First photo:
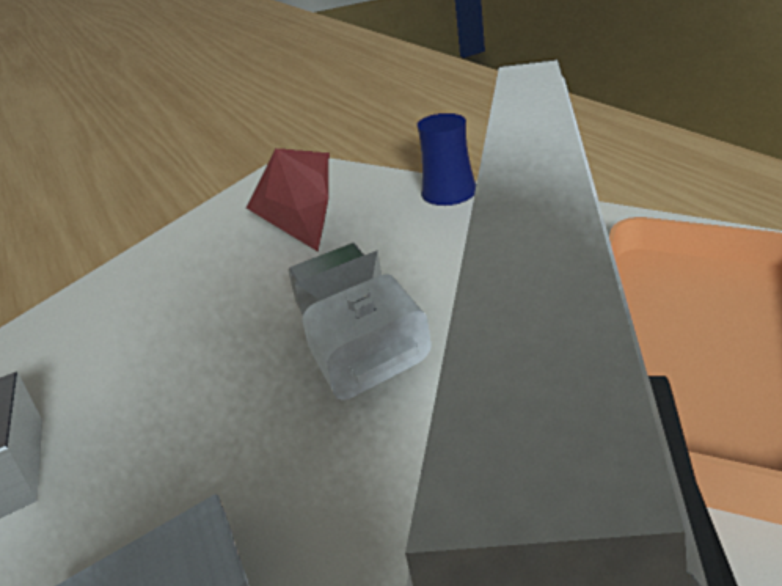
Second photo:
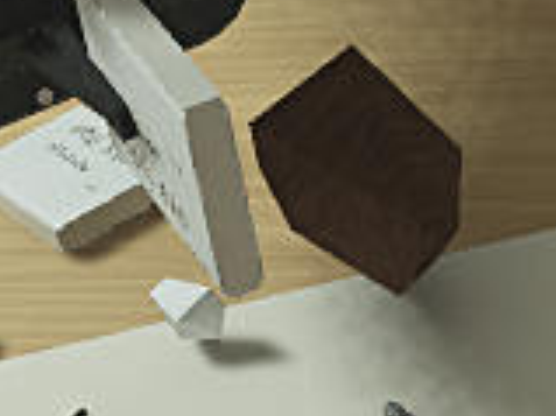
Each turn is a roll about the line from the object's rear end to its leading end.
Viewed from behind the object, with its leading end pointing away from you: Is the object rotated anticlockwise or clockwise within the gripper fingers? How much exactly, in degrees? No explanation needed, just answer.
4° anticlockwise

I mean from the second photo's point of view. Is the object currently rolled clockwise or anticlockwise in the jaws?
clockwise

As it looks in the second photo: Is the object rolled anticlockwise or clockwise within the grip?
clockwise

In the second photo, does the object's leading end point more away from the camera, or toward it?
toward
